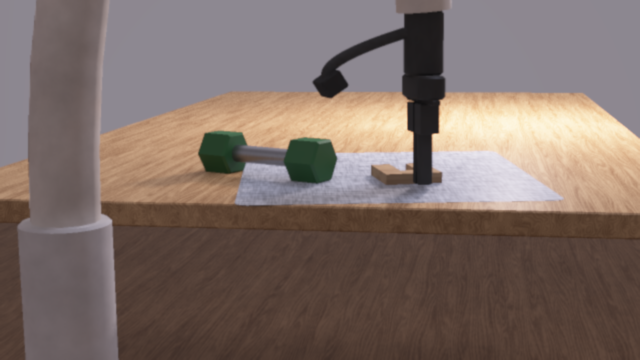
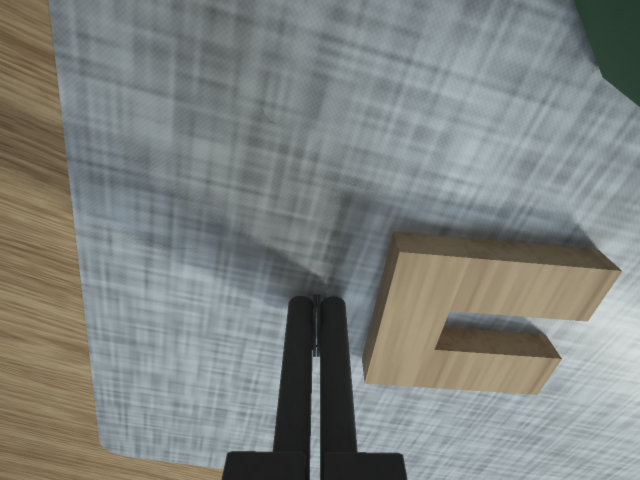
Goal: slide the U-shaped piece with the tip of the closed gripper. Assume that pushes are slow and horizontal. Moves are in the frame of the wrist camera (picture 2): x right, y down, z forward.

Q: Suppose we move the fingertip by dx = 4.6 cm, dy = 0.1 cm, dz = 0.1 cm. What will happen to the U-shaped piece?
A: It slides along with almost no turn.

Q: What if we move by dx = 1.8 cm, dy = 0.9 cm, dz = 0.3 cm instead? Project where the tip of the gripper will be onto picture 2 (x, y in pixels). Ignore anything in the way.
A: (357, 331)
